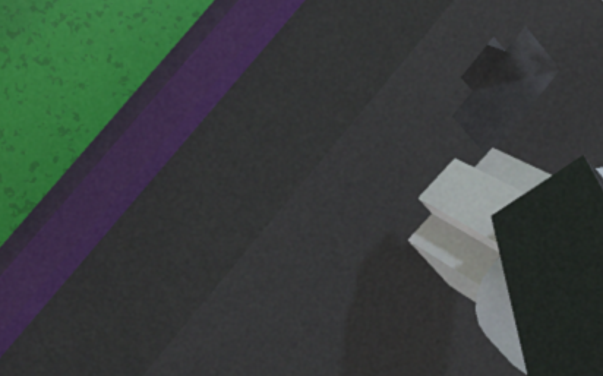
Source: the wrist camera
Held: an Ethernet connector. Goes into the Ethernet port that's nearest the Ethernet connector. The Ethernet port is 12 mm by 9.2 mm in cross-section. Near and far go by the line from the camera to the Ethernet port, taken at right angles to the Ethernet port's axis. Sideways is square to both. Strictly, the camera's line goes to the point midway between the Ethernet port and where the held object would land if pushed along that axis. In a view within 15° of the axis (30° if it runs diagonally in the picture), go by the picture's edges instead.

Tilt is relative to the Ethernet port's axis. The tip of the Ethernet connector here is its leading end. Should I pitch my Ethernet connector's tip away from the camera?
No.

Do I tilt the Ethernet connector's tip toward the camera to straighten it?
Yes.

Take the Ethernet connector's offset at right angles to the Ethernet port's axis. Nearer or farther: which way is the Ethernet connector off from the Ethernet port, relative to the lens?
Nearer

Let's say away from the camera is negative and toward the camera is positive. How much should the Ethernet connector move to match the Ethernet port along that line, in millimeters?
-7.2 mm

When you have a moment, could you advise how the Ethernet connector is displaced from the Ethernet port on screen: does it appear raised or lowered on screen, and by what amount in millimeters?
Lowered, 12.3 mm

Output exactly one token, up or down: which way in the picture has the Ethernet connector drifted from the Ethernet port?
down

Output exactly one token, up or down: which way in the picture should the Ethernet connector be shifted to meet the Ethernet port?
up

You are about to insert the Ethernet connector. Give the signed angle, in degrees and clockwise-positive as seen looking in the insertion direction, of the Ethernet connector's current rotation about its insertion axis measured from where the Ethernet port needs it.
+2°
